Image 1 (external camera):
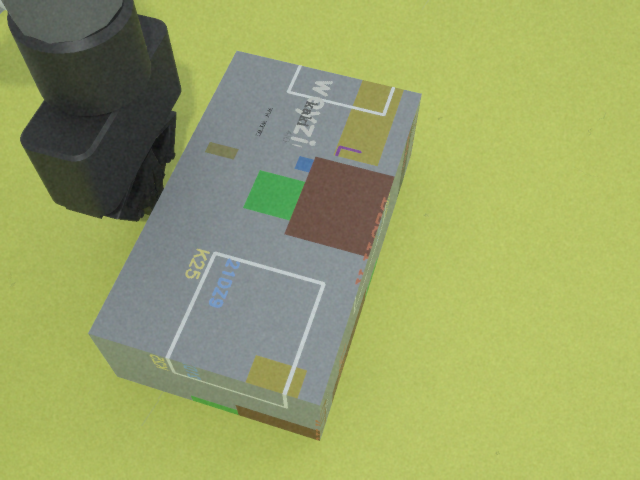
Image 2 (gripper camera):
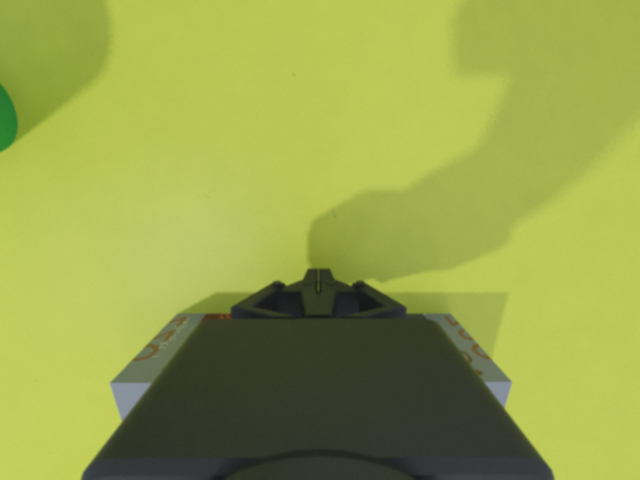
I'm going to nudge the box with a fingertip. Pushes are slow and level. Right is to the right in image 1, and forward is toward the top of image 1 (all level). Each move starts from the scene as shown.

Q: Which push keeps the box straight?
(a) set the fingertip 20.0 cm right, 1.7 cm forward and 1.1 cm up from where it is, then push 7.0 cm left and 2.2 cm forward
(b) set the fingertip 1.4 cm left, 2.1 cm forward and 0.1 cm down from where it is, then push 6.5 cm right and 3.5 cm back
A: (b)

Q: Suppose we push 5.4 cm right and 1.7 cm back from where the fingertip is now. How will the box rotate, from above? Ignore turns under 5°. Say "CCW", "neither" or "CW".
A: neither

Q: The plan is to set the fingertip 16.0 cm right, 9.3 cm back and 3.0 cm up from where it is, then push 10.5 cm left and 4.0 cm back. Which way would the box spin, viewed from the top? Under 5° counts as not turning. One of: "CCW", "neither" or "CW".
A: CW
